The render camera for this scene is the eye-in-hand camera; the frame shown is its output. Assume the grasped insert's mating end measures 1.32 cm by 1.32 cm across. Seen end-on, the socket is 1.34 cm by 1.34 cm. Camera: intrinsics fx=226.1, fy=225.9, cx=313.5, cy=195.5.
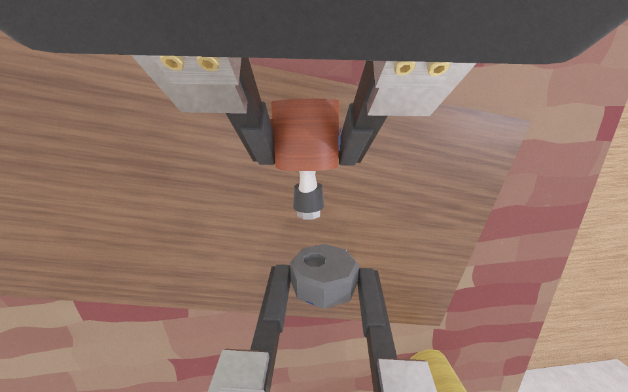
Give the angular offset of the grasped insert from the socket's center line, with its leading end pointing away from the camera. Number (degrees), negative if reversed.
-3
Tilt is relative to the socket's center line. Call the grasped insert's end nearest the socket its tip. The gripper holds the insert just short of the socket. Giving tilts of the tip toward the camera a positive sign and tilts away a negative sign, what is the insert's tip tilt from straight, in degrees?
+3°
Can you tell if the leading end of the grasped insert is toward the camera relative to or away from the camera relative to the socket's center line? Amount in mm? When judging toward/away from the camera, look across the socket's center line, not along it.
Away, 0.3 mm
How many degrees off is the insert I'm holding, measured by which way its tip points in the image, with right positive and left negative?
2°
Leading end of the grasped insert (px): (309,215)
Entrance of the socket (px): (314,259)
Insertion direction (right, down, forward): [-0.01, 0.94, 0.35]
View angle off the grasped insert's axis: 67°
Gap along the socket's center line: 30.4 mm
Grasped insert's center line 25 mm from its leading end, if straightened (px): (309,173)
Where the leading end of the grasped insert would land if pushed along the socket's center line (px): (308,259)
